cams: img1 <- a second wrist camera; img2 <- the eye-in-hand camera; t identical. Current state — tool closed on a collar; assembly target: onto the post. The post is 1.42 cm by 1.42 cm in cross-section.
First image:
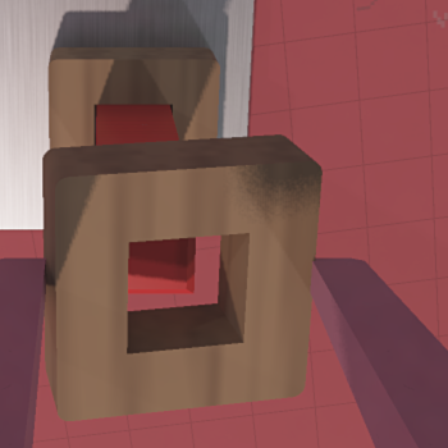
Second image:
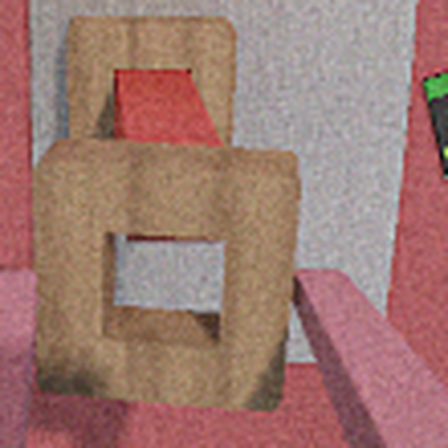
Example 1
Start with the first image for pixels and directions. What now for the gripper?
Tilt the collar's rear end 10.5 deg left and 2.3 deg closer to the camera, pivoting on its leading end. Shift the collar 2.3 mm left and 4.0 mm farther from the camera. Then slide it straight on.
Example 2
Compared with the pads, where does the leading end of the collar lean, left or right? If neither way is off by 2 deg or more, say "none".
Left
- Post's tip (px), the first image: [147, 253]
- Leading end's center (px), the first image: [165, 257]
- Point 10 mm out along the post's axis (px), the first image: [151, 283]
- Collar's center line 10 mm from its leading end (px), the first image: [185, 290]
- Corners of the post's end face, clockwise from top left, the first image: [107, 216], [188, 216], [186, 289], [107, 289]
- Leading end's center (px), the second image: [170, 258]
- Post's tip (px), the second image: [176, 200]
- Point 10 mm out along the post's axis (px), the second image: [183, 226]
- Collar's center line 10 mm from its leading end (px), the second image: [162, 289]
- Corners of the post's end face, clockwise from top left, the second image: [137, 162], [218, 162], [214, 237], [136, 237]
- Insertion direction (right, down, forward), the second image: [0.00, -0.31, 0.95]
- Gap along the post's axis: 10.9 mm
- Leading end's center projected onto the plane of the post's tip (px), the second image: [164, 228]
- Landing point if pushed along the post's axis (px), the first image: [159, 225]
